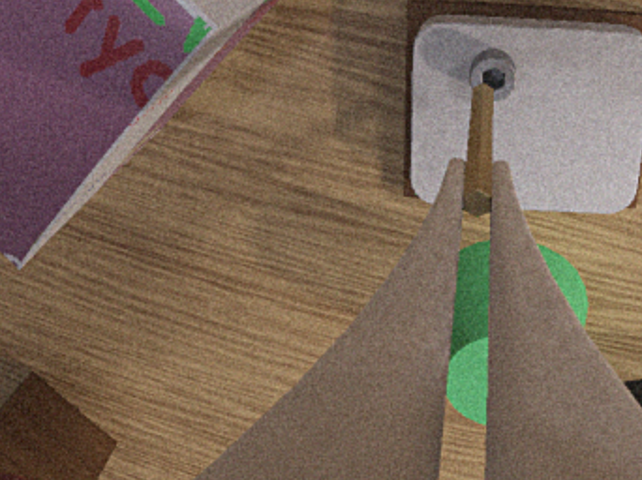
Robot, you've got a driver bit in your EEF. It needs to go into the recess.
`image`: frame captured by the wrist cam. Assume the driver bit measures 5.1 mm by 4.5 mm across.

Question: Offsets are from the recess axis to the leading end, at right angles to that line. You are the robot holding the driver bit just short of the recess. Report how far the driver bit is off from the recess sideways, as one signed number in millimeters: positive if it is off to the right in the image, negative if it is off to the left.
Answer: -2.2 mm
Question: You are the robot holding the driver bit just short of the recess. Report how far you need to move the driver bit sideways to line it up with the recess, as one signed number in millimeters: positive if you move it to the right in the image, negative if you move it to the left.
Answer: +2.2 mm
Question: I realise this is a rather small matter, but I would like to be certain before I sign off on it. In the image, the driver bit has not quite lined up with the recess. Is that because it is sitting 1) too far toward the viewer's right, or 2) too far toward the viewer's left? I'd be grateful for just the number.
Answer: 2
